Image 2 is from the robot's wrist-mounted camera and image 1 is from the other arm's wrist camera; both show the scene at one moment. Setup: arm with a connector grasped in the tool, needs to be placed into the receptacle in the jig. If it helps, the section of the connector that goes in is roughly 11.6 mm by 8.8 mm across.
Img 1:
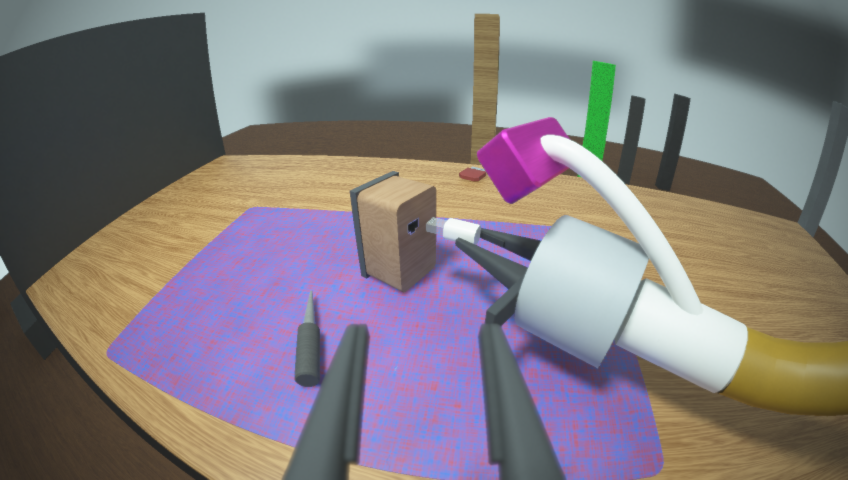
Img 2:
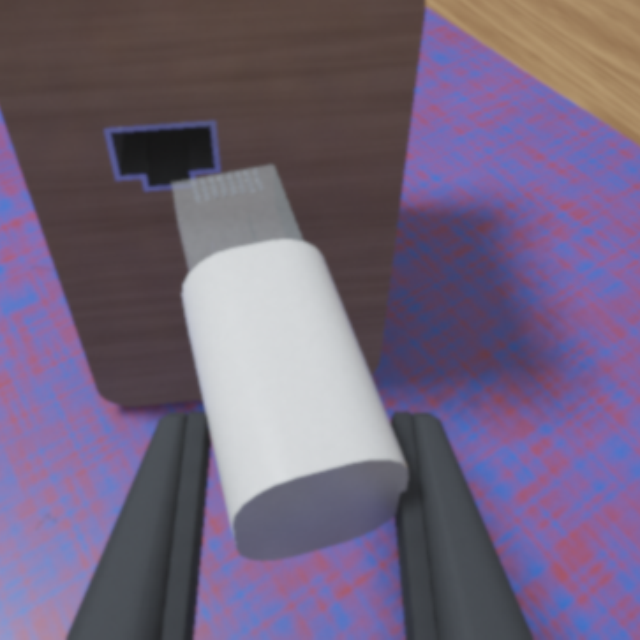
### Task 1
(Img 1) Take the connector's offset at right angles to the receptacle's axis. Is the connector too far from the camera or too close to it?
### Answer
Too far from the camera, by 5.0 mm.

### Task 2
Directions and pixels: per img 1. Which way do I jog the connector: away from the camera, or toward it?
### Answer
toward

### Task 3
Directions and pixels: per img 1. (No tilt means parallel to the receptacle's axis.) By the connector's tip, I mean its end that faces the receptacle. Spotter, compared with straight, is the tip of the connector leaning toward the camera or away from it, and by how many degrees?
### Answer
Toward the camera, 7°

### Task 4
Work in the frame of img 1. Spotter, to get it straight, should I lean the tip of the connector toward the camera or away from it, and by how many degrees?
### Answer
Away from the camera, 7°

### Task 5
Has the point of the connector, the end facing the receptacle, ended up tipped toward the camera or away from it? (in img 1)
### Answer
Toward the camera

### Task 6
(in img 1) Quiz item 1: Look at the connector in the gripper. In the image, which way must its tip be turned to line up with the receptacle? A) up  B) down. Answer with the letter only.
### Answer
A

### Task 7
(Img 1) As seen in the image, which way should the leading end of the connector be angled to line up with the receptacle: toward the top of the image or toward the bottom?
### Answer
top

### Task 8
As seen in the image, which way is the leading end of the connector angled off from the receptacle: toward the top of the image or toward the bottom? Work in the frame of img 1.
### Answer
bottom

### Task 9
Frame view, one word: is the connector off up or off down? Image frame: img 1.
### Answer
up
